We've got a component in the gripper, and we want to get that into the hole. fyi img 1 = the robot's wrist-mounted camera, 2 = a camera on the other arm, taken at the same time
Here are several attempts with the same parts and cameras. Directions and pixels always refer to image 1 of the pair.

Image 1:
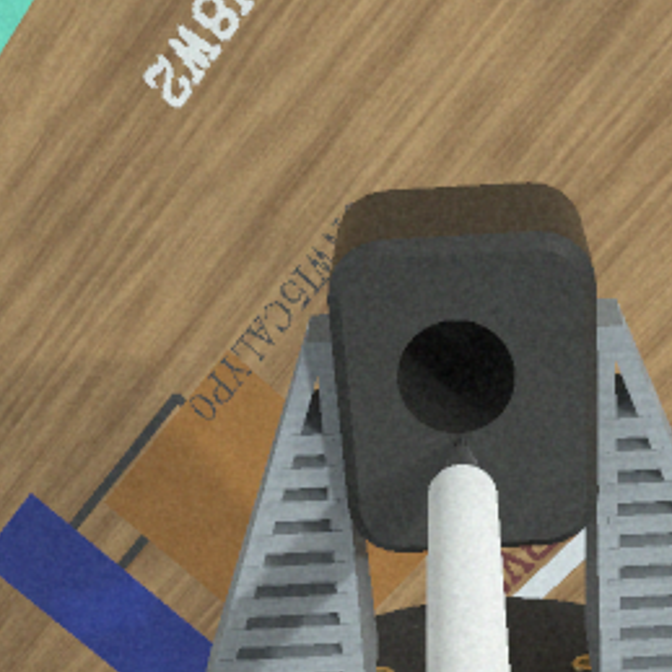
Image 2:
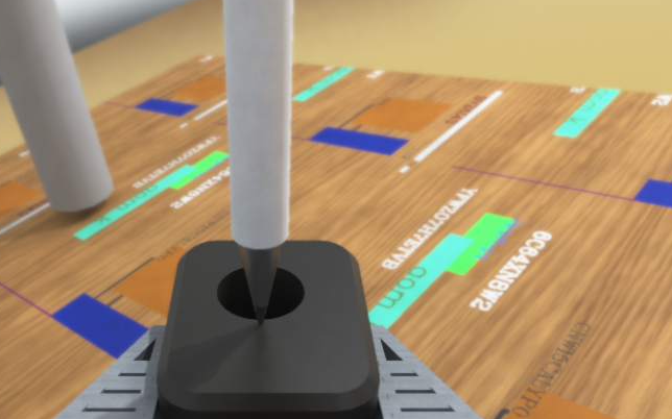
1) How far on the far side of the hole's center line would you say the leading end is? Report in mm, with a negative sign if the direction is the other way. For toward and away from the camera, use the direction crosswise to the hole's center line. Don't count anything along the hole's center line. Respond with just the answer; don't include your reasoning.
8
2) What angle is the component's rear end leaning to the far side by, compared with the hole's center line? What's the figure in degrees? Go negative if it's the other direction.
0.0
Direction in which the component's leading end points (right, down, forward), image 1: [-0.02, -0.55, 0.83]

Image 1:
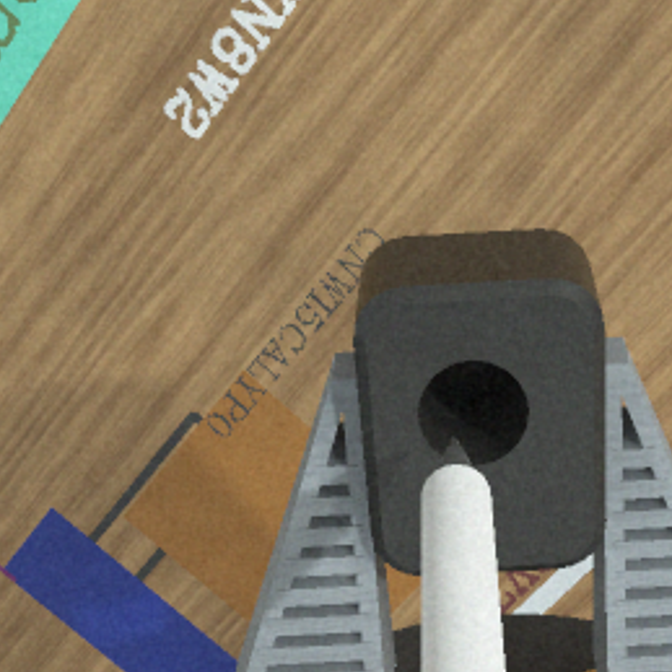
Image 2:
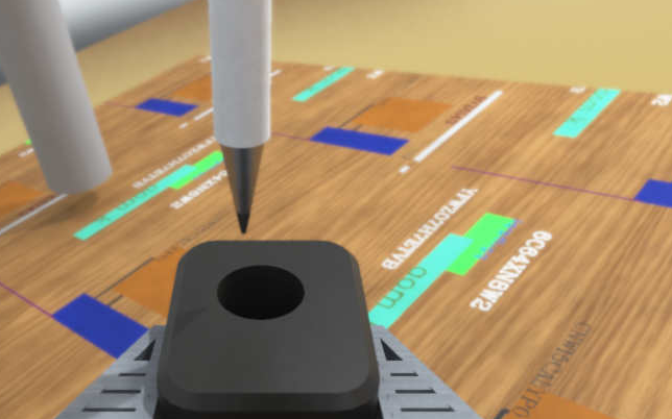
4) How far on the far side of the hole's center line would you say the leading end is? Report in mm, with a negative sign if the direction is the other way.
-1
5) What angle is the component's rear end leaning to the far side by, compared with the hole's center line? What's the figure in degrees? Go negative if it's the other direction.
0.0
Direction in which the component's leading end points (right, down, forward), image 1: [-0.03, -0.55, 0.83]
